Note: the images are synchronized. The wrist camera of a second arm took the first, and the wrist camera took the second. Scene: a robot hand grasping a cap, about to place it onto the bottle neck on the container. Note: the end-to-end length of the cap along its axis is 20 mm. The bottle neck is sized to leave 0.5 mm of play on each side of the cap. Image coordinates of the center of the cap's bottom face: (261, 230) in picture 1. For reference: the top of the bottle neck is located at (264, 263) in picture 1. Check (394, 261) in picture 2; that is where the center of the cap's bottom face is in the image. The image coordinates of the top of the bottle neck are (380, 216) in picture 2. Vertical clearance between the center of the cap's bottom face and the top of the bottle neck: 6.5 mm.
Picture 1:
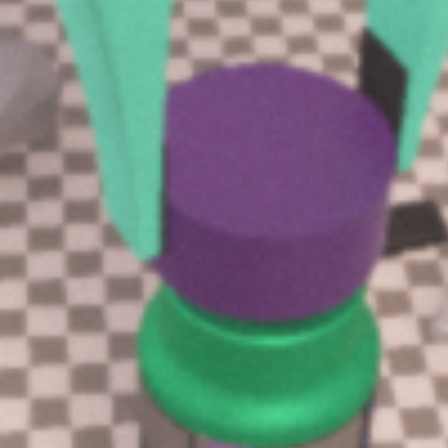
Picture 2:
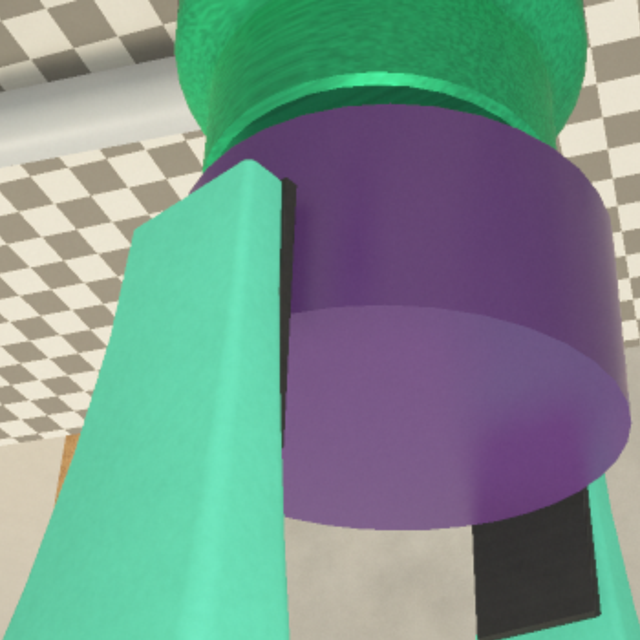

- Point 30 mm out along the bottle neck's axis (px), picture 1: (273, 134)
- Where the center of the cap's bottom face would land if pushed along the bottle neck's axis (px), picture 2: (394, 209)
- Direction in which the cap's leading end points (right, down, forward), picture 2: [0.02, -0.89, 0.46]

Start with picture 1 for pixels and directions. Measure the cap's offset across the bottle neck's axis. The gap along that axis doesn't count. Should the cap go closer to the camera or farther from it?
Closer

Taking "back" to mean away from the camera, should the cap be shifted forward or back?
forward

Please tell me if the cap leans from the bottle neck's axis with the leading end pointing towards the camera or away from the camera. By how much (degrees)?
1 degree away

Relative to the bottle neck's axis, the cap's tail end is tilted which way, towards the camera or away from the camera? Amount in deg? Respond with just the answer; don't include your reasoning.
1 degree towards
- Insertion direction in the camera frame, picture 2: [0.00, -0.88, 0.47]
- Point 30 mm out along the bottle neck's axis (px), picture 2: (378, 480)

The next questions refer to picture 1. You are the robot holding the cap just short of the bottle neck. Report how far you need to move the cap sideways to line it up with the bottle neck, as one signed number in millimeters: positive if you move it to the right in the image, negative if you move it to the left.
+0.9 mm
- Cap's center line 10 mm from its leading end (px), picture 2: (392, 346)
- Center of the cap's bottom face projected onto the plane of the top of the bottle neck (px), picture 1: (260, 256)
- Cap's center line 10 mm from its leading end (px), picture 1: (265, 188)

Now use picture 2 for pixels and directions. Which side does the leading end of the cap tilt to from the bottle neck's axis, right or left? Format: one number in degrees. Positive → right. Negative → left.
1

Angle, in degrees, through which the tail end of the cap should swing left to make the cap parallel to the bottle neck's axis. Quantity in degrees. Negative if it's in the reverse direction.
-1
